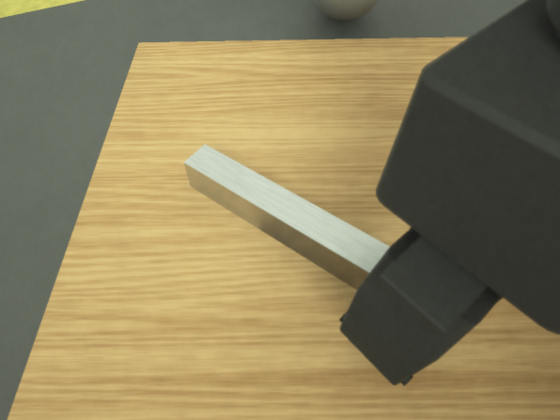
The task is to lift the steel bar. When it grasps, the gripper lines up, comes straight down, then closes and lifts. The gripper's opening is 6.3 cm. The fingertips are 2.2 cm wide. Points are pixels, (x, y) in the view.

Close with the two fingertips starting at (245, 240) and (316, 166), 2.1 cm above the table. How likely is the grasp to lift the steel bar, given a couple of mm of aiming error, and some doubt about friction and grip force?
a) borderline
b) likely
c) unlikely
a
